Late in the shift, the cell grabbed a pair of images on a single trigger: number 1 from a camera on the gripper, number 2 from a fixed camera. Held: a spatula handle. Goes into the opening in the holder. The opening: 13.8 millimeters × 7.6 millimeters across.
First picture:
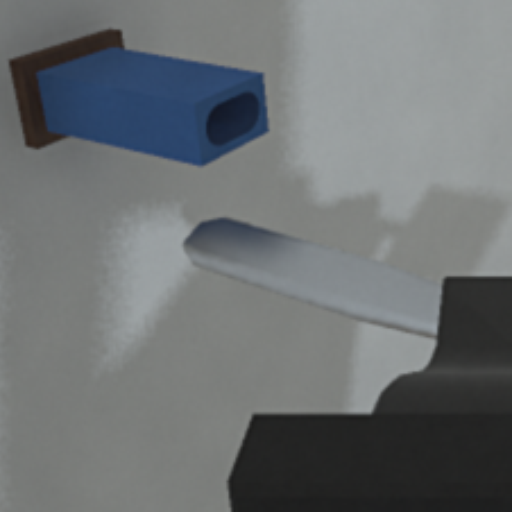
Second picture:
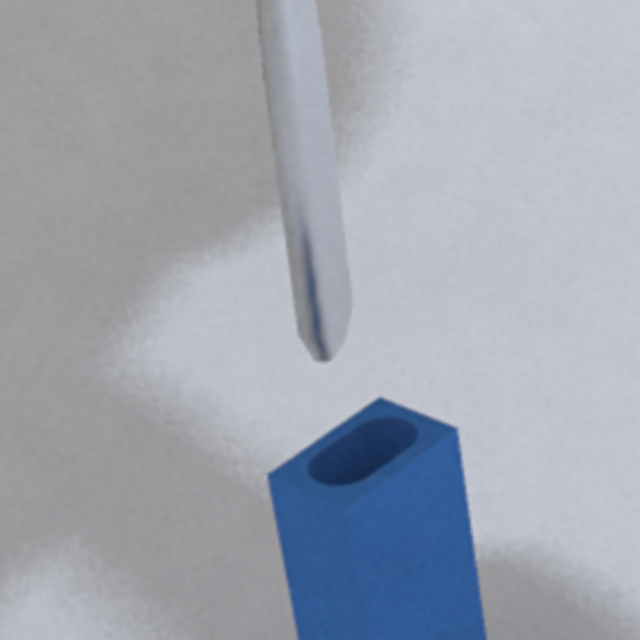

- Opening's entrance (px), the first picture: [233, 118]
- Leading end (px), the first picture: [194, 236]
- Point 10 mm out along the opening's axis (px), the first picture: [279, 127]
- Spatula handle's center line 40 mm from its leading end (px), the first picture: [389, 296]
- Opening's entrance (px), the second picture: [363, 450]
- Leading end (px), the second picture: [329, 348]
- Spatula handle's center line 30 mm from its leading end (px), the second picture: [299, 108]
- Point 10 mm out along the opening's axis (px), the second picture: [350, 373]
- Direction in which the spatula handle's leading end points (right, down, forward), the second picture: [-0.01, 0.83, 0.55]
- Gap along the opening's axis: 0.3 mm
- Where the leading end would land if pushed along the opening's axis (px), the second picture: [330, 350]
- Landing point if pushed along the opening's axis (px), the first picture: [193, 235]

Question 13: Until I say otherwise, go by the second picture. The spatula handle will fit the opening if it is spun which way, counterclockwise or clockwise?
clockwise

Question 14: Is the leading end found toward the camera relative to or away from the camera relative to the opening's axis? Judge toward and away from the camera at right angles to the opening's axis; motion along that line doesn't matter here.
Away

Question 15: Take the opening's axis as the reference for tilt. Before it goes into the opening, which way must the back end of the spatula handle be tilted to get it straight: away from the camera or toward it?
The back end must be tilted 2° toward the camera.

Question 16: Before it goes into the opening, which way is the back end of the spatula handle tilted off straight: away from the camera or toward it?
The back end is tilted 2° away from the camera.

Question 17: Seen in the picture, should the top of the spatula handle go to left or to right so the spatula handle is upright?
left

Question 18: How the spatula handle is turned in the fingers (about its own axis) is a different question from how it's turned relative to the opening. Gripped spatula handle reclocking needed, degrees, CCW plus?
-23°

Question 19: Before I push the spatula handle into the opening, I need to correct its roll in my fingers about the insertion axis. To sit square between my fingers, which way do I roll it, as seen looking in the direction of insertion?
Clockwise

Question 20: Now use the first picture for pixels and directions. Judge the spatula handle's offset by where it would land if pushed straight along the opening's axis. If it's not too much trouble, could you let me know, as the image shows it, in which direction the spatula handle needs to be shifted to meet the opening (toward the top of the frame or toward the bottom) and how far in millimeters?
Toward the top of the frame, 21.1 mm

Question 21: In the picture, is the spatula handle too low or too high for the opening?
It's too low in the picture.

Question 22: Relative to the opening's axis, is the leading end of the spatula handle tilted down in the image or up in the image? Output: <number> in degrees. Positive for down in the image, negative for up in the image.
-1

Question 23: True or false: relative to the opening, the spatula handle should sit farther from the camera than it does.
True

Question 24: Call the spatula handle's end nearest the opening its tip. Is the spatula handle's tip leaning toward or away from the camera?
It's leaning away from the camera.

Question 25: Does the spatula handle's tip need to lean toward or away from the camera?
It needs to lean toward the camera.
